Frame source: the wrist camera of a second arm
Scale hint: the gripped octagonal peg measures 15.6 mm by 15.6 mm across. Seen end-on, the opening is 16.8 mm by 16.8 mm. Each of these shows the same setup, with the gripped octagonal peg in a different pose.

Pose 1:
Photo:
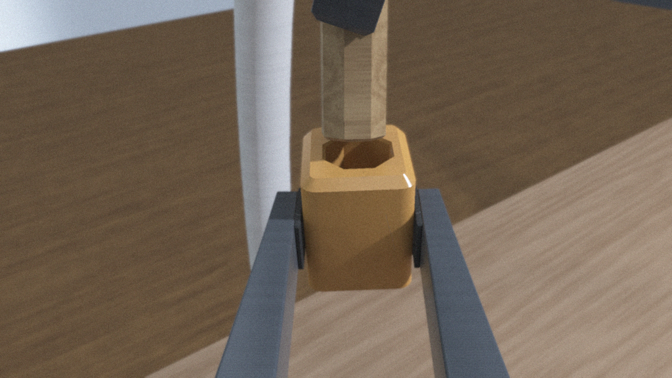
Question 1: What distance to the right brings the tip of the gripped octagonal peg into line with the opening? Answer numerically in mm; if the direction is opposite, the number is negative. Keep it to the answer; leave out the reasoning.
1.1
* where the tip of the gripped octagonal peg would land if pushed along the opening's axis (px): (353, 147)
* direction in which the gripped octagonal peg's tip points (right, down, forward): [0.01, 0.97, 0.26]

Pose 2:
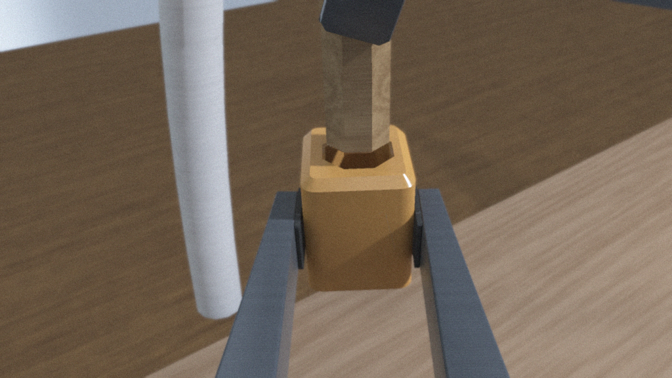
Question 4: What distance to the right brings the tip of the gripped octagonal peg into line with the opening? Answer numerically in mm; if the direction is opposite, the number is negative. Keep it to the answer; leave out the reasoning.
0.0
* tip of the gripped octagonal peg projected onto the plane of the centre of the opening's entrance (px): (357, 150)
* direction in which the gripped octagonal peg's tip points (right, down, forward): [0.04, 0.83, 0.55]

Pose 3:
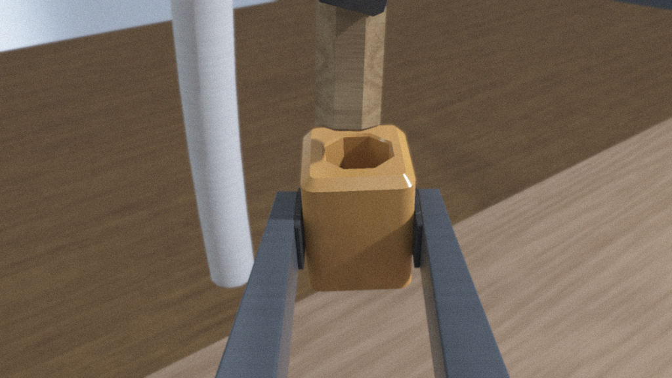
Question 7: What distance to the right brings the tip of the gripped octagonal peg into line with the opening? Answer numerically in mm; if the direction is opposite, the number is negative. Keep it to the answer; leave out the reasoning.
2.4
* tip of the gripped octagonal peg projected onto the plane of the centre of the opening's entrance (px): (348, 155)
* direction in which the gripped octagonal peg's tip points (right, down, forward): [-0.02, 0.92, 0.39]
